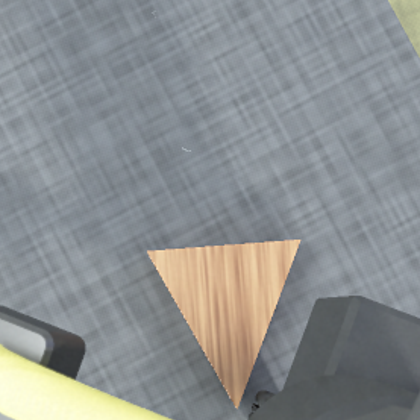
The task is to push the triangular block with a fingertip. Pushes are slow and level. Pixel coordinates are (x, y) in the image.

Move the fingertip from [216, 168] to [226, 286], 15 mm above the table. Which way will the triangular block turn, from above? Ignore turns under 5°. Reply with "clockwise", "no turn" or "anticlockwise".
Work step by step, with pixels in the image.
In the image, it goes mostly down.
The center of mass is at [226, 300].
The push's line passes through the center of mass.
Pushing down, through the center of mass, slides it with almost no turn.
Answer: no turn
